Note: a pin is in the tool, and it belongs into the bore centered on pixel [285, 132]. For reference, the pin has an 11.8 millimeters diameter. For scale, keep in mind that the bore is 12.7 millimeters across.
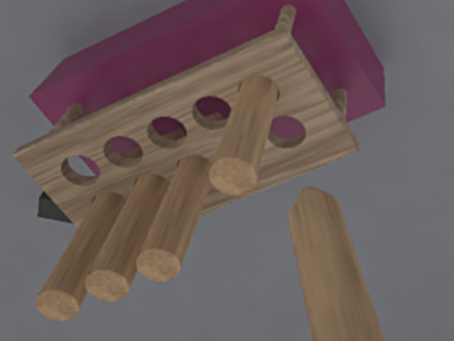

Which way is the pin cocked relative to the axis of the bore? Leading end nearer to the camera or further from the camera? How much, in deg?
7 deg further
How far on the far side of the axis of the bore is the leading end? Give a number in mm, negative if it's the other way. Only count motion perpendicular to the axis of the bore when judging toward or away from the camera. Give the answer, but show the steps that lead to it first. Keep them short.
Leading end at (308, 192), bore at (285, 132)
Gap along the axis ≈ 40.3 mm
Pushed straight in, it lands at (322, 87)
Its miss has a component of 49.6 px nearer to the camera
Scale that way ≈ 2.67 px/mm
Offset = 49.6 / 2.67 = 18.6 mm
So: -18.6
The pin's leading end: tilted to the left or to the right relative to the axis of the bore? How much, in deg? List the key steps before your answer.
Leading end at (308, 192)
30 mm back along its center line: (338, 305)
If it were straight, that would be at (291, 320)
The difference has a component of 44.7 px to the right
At about 5.36 px/mm, that's 44.7 / 5.36 = 8.3 mm
Its rear end leans asin(8.3 / 30) = 16° that way, so its leading end points to the left
So: 16 deg left
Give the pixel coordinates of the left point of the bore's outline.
(266, 129)
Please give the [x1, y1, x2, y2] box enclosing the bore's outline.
[266, 115, 305, 148]
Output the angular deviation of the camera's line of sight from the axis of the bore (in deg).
41
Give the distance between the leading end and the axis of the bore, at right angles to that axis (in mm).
20.6
